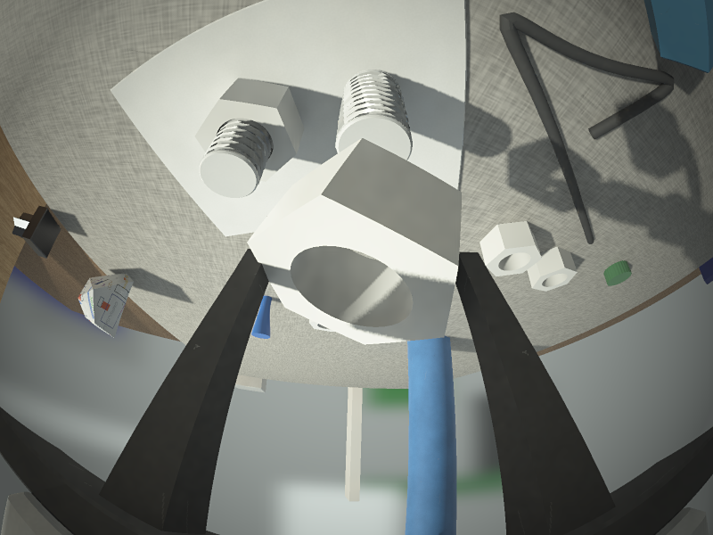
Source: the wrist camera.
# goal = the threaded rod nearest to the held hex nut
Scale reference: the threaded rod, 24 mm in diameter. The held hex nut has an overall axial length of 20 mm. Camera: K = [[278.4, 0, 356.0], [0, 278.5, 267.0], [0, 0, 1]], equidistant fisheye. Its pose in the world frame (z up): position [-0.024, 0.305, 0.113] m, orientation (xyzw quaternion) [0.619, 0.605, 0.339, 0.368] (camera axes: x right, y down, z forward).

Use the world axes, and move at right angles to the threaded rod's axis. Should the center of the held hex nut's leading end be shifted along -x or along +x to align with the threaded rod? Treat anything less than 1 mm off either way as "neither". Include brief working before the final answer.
Move right ≈ 0.2 mm, along [-0.03, 1.00, 0.00]
Move to the far side ≈ -1.8 mm, along [1.00, 0.03, 0.00]
x: 0.2 × -0.03 + -1.8 × 1.0 = -1.8 mm
Answer: -x

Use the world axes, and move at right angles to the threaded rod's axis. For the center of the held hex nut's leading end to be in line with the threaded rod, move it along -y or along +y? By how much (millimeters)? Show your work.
Move right ≈ 0.2 mm, along [-0.03, 1.00, 0.00]
Move to the far side ≈ -1.8 mm, along [1.00, 0.03, 0.00]
y: 0.2 × 1.0 + -1.8 × 0.03 = 0.1 mm
Answer: +y, 0.1 mm

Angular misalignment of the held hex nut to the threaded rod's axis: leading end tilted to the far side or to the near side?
far side

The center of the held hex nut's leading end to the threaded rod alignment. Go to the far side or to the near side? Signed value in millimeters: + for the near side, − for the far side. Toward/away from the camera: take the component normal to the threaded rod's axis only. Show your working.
Leading end at [376, 224], threaded rod at [374, 148]
Gap along the axis ≈ 28.4 mm
Pushed straight on, it lands at [374, 153]
Its miss has a component of 4.6 px to the far side
Scale that way ≈ 2.6 px/mm
Offset = 4.6 / 2.6 = 1.8 mm
Answer: 1.8

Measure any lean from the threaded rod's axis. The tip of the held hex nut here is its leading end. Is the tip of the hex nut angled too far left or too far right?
Too far right

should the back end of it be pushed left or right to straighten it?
right

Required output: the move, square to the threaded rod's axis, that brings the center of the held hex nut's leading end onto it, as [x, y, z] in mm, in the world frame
[-1.8, 0.1, 0.0]

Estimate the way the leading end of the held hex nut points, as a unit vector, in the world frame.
[0.17, 0.27, -0.95]

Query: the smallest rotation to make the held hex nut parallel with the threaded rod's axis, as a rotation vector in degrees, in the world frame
[-16, 10, 0]
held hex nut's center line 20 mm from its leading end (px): [349, 291]
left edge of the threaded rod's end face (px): [338, 150]
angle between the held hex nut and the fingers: 19 degrees
